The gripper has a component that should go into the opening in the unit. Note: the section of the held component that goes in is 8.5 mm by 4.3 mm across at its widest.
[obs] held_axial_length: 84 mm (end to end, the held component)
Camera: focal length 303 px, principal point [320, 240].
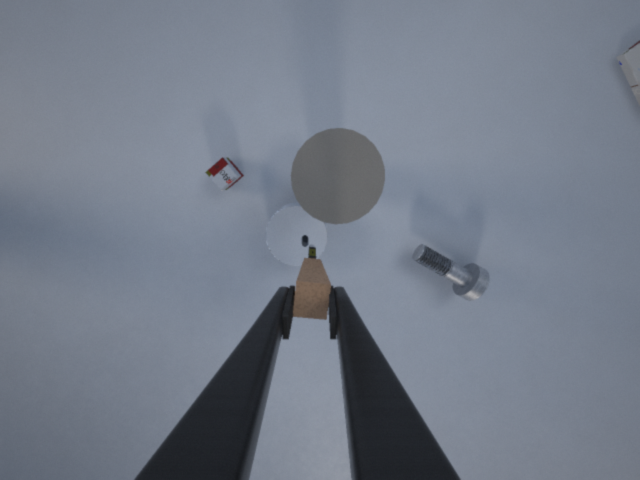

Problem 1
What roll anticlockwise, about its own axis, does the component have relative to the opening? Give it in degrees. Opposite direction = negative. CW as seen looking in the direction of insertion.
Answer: -6

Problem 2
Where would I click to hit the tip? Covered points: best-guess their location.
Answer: [311, 250]

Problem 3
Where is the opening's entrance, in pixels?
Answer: [305, 241]

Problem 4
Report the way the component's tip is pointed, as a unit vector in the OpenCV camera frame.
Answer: [-0.03, -0.22, 0.98]

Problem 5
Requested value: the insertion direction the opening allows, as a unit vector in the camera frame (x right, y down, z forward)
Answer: [-0.01, -0.22, 0.97]

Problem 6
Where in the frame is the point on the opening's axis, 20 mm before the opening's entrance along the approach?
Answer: [304, 247]

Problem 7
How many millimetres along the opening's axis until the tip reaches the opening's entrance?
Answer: Hard to tell when looking along the axis: roughly 20 to 45 mm. A look from the side would settle it.

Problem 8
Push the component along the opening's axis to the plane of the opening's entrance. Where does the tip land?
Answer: [312, 240]

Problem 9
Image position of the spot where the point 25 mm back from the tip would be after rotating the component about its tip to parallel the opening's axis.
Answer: [310, 260]
